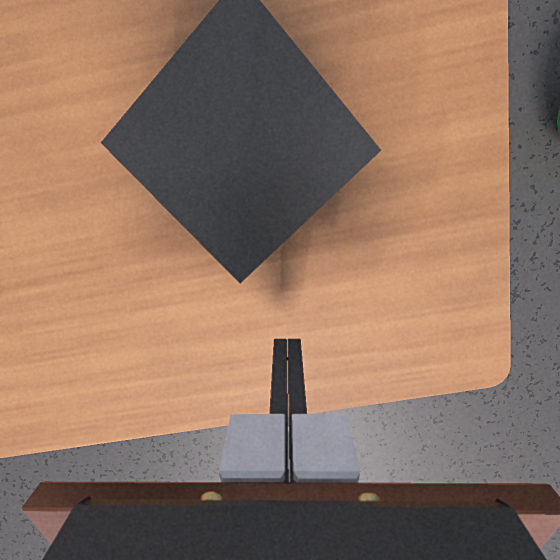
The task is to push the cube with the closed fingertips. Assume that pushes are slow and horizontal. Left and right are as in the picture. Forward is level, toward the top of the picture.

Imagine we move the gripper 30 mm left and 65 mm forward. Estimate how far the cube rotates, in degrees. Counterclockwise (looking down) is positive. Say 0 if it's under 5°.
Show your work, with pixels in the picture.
The push goes from [287, 354] to [212, 202].
In the picture, it goes mostly up.
The center of mass is at [252, 167].
The push's line passes left of the center of mass.
Pushing up, left of the center of mass, turns it clockwise.
Answer: -30

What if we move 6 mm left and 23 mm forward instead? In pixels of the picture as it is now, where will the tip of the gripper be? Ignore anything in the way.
[272, 303]

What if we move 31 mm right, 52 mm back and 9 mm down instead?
[346, 438]
